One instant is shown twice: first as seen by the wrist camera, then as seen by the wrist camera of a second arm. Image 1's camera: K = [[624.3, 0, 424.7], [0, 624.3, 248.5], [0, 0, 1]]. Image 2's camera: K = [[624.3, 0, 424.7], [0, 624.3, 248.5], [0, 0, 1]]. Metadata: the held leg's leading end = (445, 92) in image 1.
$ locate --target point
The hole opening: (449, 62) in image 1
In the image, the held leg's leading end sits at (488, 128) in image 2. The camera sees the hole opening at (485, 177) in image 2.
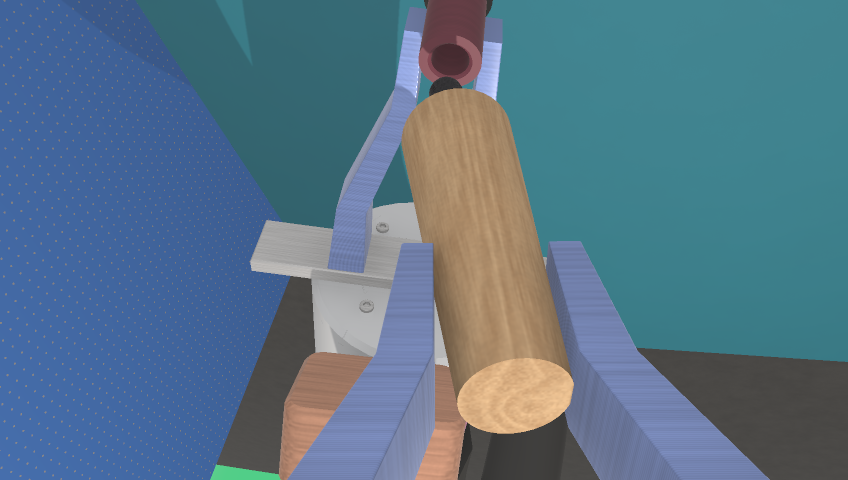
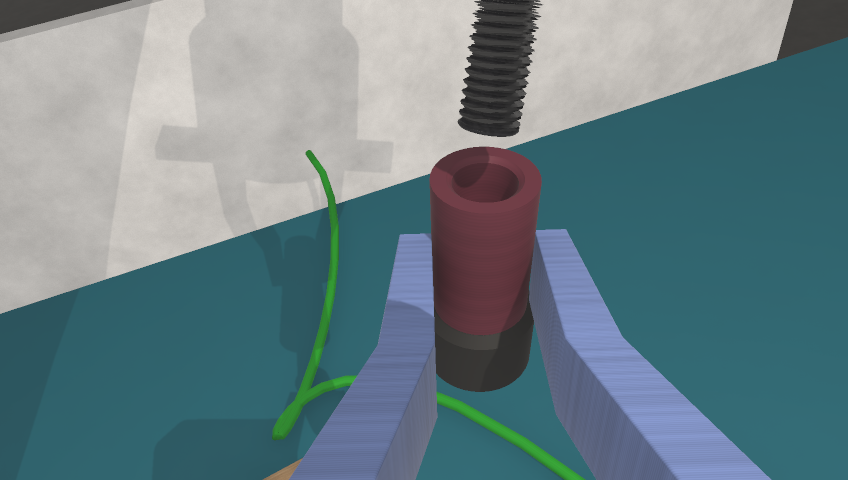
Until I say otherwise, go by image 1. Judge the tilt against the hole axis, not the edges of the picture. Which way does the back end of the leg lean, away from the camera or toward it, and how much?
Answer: Toward the camera, 17 degrees.

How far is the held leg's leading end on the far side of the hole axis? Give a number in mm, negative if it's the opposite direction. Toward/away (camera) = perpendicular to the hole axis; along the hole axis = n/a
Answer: 1.6

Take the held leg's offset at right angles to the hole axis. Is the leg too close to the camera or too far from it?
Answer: Too far

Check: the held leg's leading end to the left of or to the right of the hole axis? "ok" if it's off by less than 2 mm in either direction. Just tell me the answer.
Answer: ok
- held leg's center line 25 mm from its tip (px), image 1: (457, 144)
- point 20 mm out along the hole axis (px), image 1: (442, 119)
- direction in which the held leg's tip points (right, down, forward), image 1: [-0.07, -0.62, 0.78]
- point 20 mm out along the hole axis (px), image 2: (491, 36)
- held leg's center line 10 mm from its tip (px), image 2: (501, 45)
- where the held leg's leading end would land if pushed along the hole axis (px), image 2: (485, 185)
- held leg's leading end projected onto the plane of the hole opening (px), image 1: (448, 67)
